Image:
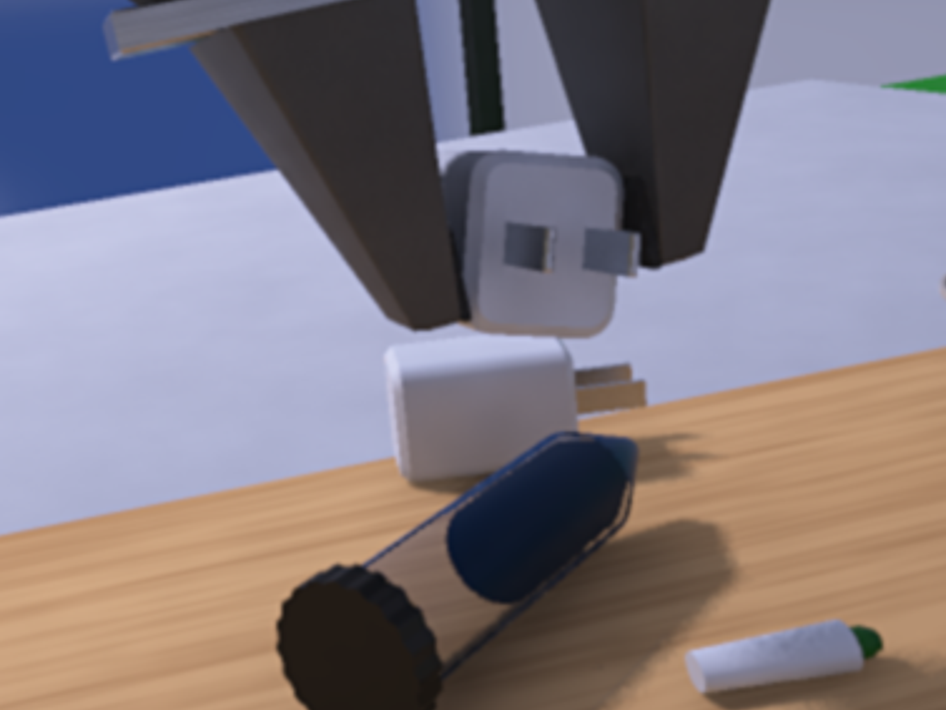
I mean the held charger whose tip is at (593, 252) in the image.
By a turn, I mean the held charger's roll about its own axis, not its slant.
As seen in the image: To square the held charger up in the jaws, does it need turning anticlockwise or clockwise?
anticlockwise
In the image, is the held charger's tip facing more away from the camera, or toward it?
toward
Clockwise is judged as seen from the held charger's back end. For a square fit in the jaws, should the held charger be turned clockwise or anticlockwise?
clockwise
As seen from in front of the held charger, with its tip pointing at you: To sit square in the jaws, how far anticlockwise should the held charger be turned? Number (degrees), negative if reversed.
+18
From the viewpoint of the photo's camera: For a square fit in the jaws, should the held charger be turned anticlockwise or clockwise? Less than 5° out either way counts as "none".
anticlockwise
